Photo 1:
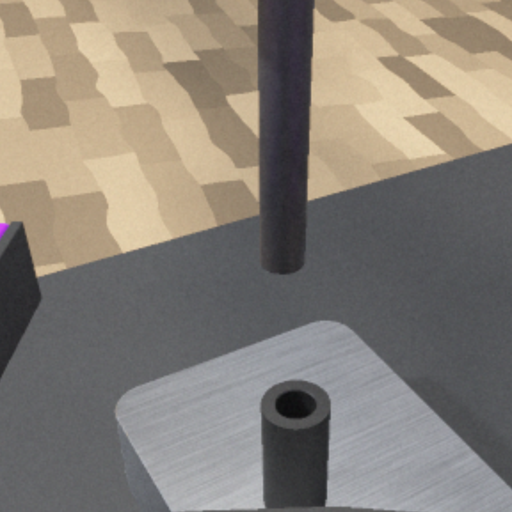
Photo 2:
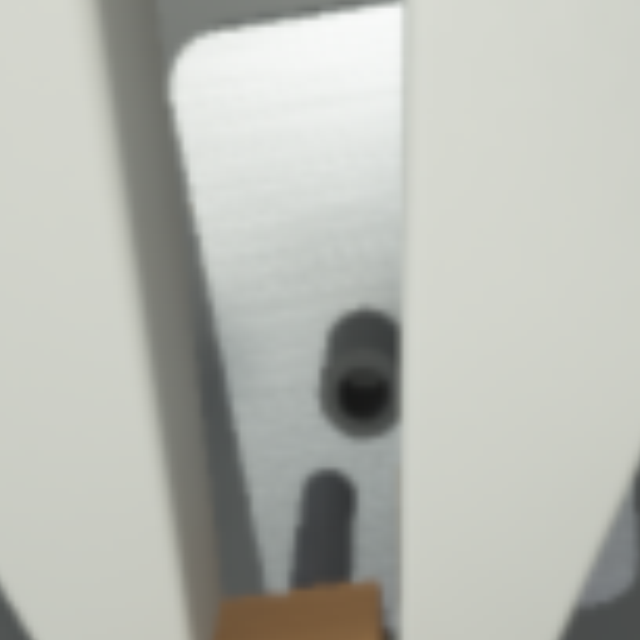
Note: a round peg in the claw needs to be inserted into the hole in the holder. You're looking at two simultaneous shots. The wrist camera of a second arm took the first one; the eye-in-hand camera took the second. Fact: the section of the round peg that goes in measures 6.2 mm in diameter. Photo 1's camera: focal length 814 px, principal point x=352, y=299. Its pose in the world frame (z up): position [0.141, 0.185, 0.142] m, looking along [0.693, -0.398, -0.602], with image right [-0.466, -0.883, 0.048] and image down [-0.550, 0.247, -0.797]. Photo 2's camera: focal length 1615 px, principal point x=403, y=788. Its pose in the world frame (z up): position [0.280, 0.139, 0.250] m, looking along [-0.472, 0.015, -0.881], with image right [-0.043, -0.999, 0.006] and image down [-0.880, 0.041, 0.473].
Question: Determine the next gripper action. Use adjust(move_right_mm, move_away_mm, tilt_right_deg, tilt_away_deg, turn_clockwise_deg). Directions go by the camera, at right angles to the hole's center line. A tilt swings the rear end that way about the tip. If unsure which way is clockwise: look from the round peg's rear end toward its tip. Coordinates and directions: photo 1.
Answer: adjust(2.0, 3.8, -1, 3, 0)
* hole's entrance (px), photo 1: x=295, y=403
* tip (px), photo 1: x=282, y=262
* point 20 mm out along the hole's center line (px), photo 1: x=296, y=306
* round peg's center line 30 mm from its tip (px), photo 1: x=285, y=51
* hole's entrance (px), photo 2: x=363, y=395
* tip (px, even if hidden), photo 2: x=329, y=493
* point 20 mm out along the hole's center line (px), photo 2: x=360, y=441
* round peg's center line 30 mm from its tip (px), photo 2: x=318, y=609
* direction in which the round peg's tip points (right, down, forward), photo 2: [0.00, -0.51, 0.86]
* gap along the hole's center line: 30 mm
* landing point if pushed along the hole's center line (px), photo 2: x=337, y=417
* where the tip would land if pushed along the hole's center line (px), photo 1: x=283, y=420
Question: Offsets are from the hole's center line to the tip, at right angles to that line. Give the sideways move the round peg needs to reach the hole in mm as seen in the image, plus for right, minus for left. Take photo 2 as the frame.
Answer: +3 mm
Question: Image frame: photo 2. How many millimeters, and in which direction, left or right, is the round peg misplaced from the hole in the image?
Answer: 3 mm, left
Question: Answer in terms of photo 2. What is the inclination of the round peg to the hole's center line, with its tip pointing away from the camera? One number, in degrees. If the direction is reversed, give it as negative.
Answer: -2.7
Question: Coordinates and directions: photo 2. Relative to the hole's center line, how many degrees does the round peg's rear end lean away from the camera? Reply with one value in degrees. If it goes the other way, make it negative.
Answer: 2.7
